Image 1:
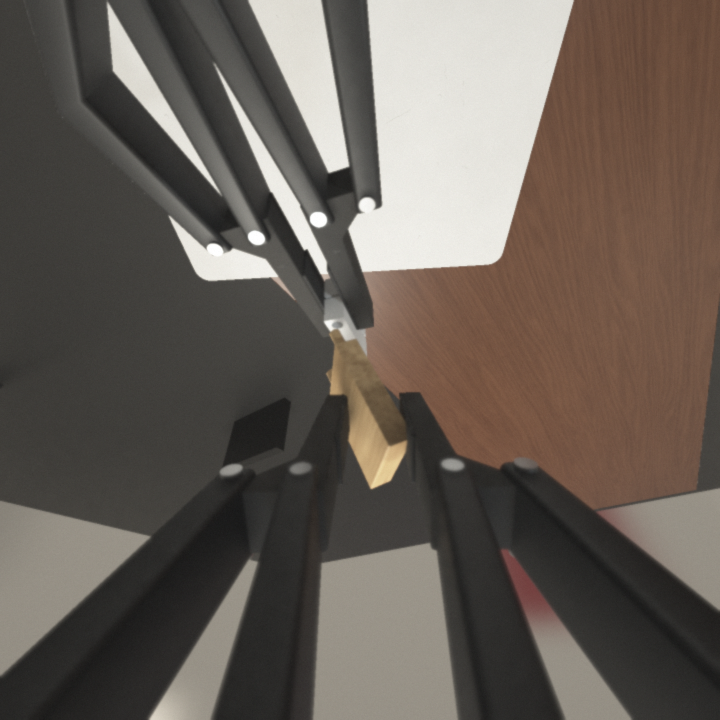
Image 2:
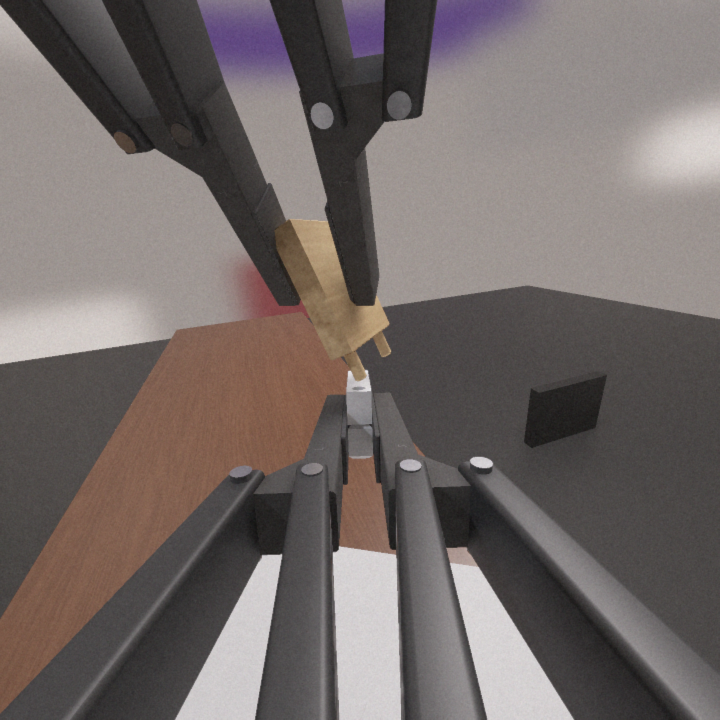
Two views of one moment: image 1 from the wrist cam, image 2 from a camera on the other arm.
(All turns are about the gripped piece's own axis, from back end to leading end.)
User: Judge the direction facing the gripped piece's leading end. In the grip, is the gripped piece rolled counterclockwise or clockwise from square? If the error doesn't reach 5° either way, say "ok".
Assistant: counterclockwise

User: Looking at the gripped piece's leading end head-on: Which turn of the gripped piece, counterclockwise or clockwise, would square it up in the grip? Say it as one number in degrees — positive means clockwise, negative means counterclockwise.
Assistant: 11
